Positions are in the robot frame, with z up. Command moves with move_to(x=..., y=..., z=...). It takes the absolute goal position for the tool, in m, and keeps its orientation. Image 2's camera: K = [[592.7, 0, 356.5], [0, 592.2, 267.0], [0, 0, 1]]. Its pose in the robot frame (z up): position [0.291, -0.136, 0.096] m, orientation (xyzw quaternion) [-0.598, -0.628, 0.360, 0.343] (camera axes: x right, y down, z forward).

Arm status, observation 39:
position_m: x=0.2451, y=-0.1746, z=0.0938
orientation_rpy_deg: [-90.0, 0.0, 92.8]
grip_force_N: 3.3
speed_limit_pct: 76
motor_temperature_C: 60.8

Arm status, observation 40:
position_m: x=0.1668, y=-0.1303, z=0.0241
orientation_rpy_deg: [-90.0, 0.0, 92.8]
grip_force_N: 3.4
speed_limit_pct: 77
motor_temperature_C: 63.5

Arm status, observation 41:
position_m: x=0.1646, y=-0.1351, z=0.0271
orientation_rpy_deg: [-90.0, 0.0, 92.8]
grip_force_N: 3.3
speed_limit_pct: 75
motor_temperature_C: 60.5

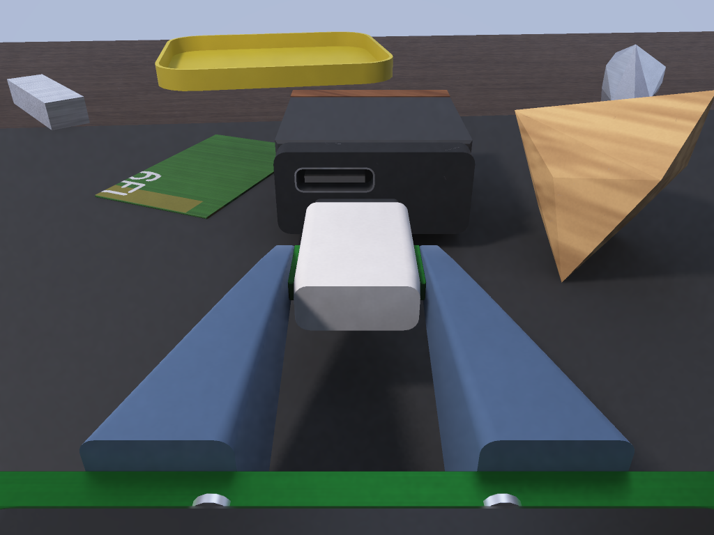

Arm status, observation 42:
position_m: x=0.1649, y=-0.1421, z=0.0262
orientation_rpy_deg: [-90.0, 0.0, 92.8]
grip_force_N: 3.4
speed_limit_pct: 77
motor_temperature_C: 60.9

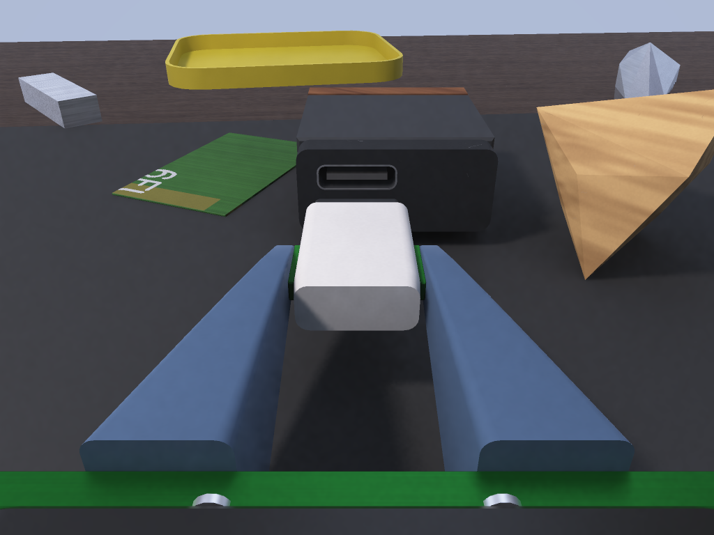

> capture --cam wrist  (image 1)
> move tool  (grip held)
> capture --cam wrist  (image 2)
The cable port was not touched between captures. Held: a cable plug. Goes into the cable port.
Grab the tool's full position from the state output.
x=0.1649, y=-0.1421, z=0.0262
